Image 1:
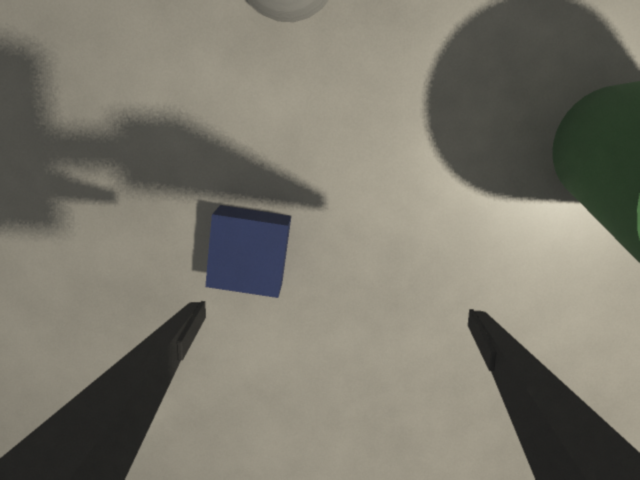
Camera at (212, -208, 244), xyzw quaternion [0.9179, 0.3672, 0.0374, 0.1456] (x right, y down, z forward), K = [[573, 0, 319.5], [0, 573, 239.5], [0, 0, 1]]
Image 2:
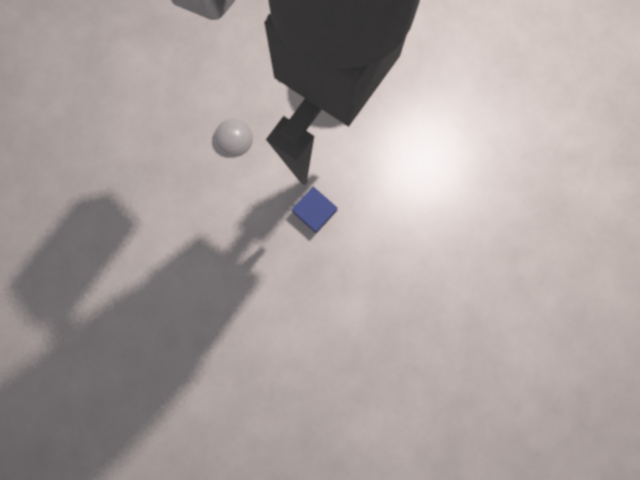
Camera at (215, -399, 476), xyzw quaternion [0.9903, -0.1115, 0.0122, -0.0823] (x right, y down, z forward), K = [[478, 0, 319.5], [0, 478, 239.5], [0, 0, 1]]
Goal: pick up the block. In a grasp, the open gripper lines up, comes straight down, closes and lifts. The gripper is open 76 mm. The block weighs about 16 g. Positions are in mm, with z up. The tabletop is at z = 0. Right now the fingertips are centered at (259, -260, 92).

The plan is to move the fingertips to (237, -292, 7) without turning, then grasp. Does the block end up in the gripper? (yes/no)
yes

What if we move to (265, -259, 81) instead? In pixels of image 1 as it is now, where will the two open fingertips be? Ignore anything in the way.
(230, 305) and (476, 313)

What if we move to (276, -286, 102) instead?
(184, 420) and (447, 430)
